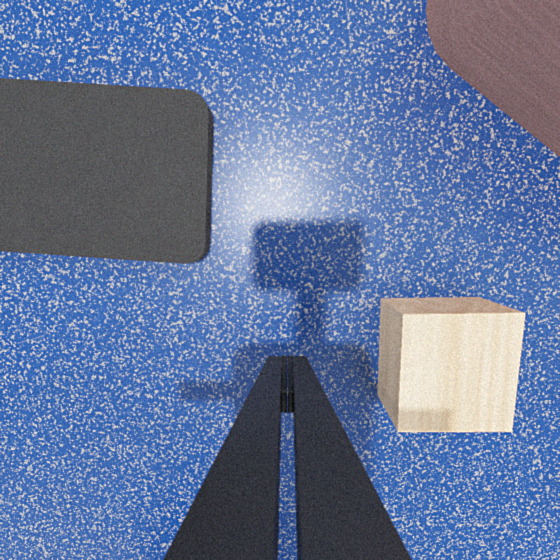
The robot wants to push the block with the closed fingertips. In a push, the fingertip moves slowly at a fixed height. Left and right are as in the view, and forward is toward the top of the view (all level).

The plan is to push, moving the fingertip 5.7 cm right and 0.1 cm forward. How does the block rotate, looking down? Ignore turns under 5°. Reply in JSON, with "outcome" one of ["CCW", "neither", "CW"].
{"outcome": "neither"}
